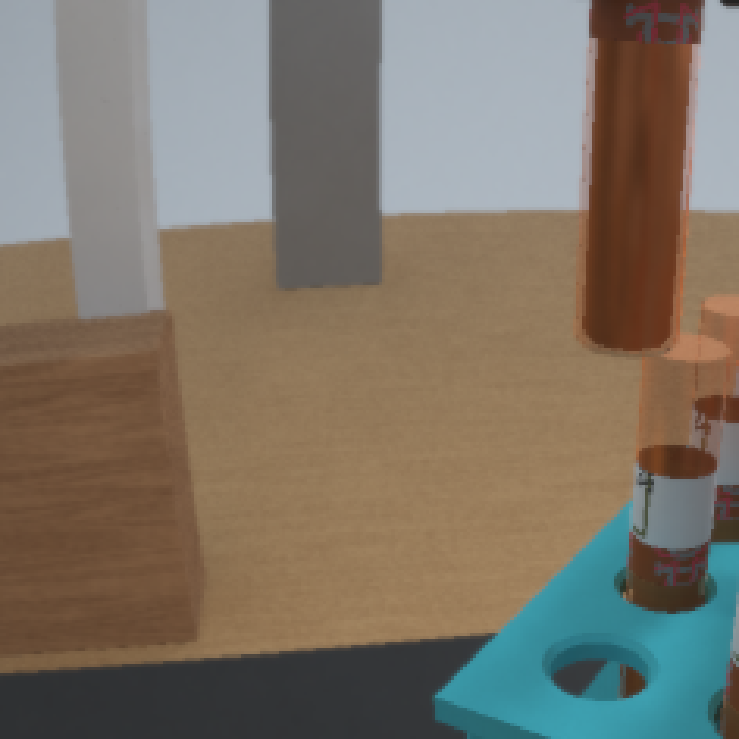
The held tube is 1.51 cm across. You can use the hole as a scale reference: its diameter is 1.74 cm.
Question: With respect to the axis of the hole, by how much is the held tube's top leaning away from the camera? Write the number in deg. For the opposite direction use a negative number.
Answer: 0

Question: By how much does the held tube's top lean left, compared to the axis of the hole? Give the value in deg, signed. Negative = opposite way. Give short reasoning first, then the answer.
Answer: Lower end at [626, 342]
30 mm back along its center line: [638, 138]
If it were straight, that would be at [638, 138]
The difference has a component of 0.3 px left
At about 7.31 px/mm, that's 0.3 / 7.31 = 0.0 mm
Its top leans asin(0.0 / 30) = 0° that way
So: 0

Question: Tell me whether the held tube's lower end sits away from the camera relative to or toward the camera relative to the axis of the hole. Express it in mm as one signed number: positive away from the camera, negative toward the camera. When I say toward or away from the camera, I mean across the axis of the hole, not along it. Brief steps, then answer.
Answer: Lower end at [626, 342], hole at [600, 665]
Gap along the axis ≈ 57.5 mm
Pushed straight in, it lands at [605, 665]
Its miss has a component of 0.4 px away from the camera
Scale that way ≈ 3.42 px/mm
Offset = 0.4 / 3.42 = 0.1 mm
So: 0.1
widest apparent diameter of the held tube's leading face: 93 px
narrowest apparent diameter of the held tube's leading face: 29 px
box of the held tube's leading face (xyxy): [579, 328, 672, 358]
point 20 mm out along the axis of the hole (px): [606, 564]
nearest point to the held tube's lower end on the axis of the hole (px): [620, 342]
